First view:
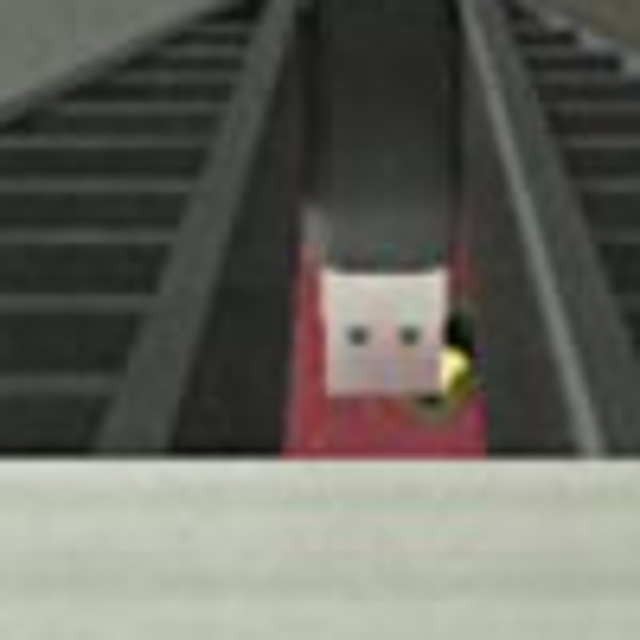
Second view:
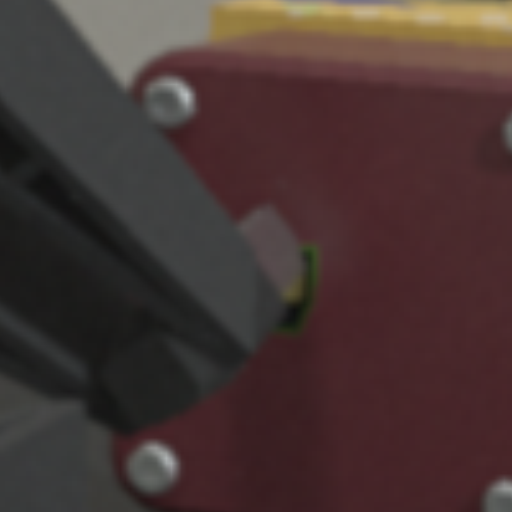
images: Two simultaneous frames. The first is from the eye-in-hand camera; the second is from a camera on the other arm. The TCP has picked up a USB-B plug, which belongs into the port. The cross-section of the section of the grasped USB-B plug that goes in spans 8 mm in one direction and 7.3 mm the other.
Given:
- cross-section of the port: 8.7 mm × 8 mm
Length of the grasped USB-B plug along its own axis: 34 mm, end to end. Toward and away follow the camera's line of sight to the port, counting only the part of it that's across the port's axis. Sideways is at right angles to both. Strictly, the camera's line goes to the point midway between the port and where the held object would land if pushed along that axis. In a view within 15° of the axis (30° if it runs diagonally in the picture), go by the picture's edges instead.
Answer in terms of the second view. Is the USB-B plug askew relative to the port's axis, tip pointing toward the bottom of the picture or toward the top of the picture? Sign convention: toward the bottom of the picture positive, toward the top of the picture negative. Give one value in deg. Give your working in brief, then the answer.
Tip at [262, 252]
30 mm back along its center line: [165, 364]
If it were straight, that would be at [164, 294]
The difference has a component of 64.4 px toward the bottom of the picture
At about 11.04 px/mm, that's 64.4 / 11.04 = 5.8 mm
Its tail end leans asin(5.8 / 30) = 11° that way, so its tip points toward the top of the picture
=> -11
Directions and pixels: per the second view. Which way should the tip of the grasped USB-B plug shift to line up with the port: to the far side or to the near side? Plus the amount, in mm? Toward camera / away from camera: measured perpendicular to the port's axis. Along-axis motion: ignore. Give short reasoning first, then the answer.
The second view: tip at [262, 252], port at [268, 287]
The first view: tip at [383, 361], port at [419, 344]
Let g be the gap along the axis, d the offset away from the second view's camera, and s the offset downward in the second view
s ≈ -3.4 mm
In the second view it looks -0.9 mm out along the axis: 0.32 g + 0.95 d + 0.02 s = -0.9
In the first view it looks -0.7 mm out along the axis: 0.62 g - 0.24 d + 0.75 s = -0.7
Solving: g = 2.3 mm, d = -1.7 mm
=> far side, 1.7 mm
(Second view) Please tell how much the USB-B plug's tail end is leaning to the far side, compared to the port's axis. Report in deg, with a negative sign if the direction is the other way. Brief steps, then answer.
Tip at [262, 252]
30 mm back along its center line: [165, 364]
If it were straight, that would be at [164, 294]
The difference has a component of 30.9 px to the far side
At about 10.39 px/mm, that's 30.9 / 10.39 = 3.0 mm
Its tail end leans asin(3.0 / 30) = 6° that way, so its tip points to the near side
=> 6
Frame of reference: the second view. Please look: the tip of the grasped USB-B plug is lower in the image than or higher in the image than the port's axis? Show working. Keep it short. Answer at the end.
Tip at [262, 252], port at [268, 287]
Gap along the axis ≈ 2.4 mm
Pushed straight in, it lands at [269, 249]
Its miss has a component of 34.2 px toward the top of the picture
Scale that way ≈ 10.0 px/mm
Offset = 34.2 / 10.0 = 3.4 mm
=> higher
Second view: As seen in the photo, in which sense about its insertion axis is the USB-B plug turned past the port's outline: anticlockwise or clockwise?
anticlockwise
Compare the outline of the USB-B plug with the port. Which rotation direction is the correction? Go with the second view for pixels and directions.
Clockwise
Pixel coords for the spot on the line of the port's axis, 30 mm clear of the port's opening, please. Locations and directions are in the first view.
[361, 57]
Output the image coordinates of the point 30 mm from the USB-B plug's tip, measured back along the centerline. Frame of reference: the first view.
[384, 12]
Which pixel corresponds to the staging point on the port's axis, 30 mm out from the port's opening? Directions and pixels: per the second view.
[172, 331]
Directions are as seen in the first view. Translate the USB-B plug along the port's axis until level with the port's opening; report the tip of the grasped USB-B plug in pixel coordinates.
[388, 382]
